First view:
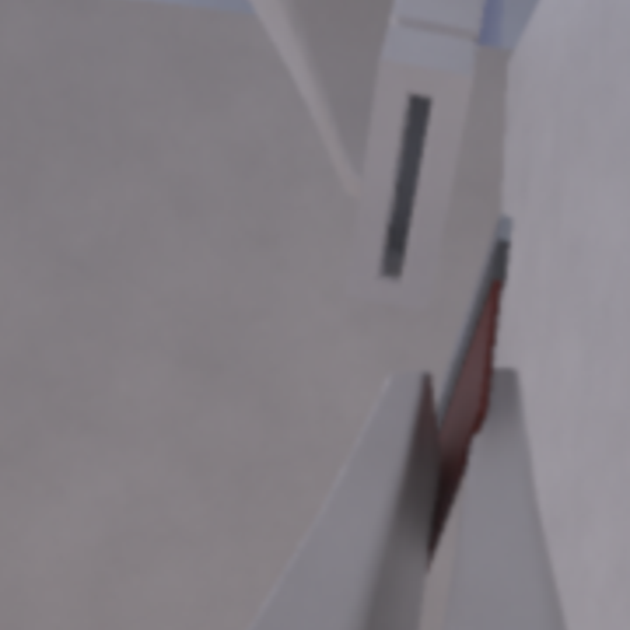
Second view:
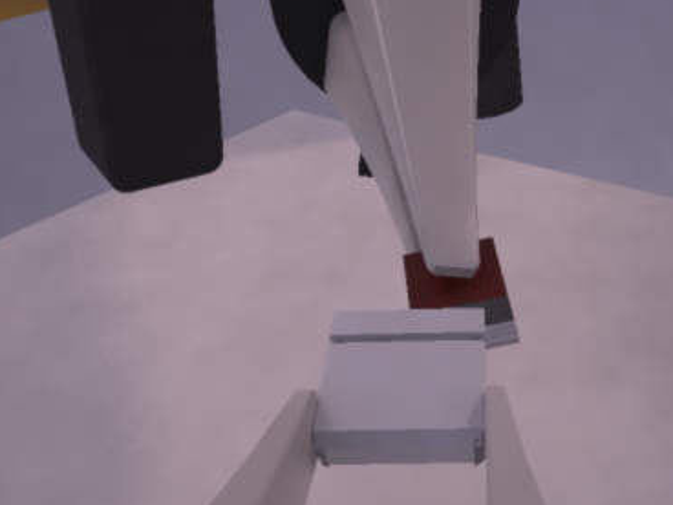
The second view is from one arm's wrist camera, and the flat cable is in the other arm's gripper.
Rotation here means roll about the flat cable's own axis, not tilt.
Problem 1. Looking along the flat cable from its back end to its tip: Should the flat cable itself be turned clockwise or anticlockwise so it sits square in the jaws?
Anticlockwise
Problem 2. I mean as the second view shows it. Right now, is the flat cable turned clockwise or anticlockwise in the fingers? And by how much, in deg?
21.6 degrees anticlockwise
